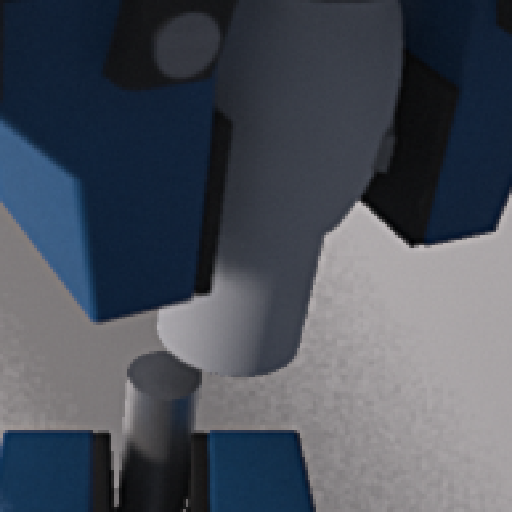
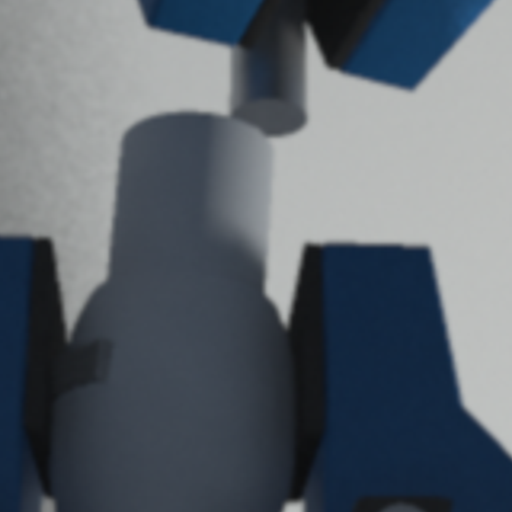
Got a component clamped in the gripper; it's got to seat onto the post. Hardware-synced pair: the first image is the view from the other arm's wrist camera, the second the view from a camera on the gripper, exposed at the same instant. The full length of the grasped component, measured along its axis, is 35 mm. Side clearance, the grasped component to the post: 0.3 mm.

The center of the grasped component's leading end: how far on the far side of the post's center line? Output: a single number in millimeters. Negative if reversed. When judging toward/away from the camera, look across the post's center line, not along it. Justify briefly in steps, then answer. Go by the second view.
The second view: leading end at (197, 145), post at (268, 119)
The first view: leading end at (228, 335), post at (164, 374)
Let g be the gap along the axis, d the offset away from the second view's camera, and s the offset to the right in the second view
s ≈ -6.0 mm
In the second view it looks 2.2 mm out along the axis: 0.87 g + 0.49 d + 0.01 s = 2.2
In the first view it looks 5.3 mm across the axis (right is positive): -0.55 d - 0.83 s = 5.3
Solving: g = 2.9 mm, d = -0.6 mm
So: -0.6

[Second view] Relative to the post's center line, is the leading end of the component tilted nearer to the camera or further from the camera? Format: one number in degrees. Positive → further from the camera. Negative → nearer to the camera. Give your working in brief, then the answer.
If it were straight, the component would be seen about 61° from end-on
It's seen about 63° from end-on
Its tail end leans 63 - 61 = 2° further from the camera, so its leading end points nearer to the camera
So: -2

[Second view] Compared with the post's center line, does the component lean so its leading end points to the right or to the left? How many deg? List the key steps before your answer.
Leading end at (197, 145)
30 mm back along its center line: (168, 490)
If it were straight, that would be at (191, 488)
The difference has a component of 23.1 px to the left
At about 12.86 px/mm, that's 23.1 / 12.86 = 1.8 mm
Its tail end leans asin(1.8 / 30) = 3° that way, so its leading end points to the right
So: right, 3 deg
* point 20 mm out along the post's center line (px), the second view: (269, 336)
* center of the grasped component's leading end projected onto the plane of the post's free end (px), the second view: (198, 115)
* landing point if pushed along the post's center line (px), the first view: (224, 360)
